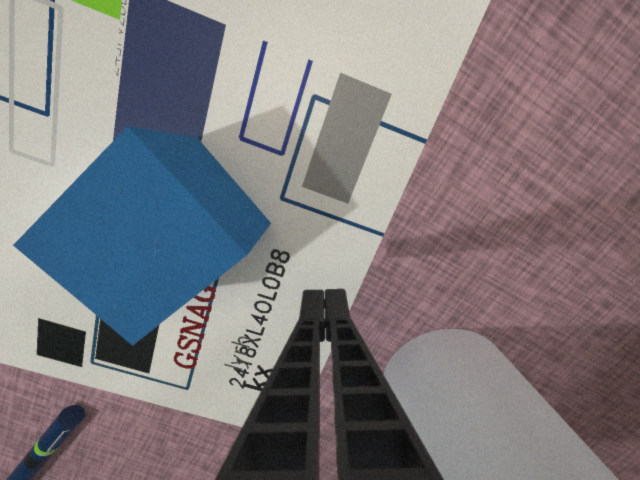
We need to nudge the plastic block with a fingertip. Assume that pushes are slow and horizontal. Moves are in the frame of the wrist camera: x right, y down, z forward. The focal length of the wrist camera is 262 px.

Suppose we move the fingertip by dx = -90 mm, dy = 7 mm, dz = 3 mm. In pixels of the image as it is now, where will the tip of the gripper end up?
(135, 311)

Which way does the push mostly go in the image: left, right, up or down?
left

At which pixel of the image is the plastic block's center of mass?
(167, 232)

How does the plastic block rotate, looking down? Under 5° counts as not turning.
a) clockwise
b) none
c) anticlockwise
a

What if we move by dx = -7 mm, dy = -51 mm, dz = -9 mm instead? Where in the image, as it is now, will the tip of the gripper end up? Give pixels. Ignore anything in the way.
(308, 185)

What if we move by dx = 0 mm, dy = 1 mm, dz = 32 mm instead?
(323, 287)
